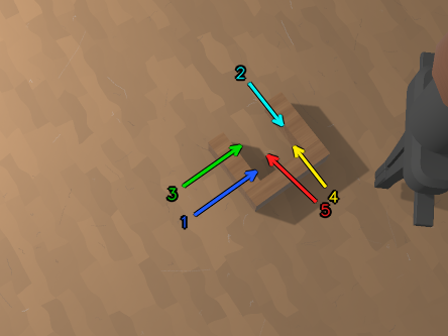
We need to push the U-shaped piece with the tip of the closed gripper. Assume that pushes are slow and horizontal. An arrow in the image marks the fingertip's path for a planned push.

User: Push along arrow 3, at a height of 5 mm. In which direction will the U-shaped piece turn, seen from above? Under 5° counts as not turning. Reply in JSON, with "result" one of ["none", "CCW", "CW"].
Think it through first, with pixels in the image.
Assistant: The push goes from [184, 185] to [239, 146].
In the image, it goes mostly right.
The center of mass is at [272, 157].
The push's line passes above the center of mass.
Pushing right, above the center of mass, turns it clockwise.
Answer: {"result": "CW"}
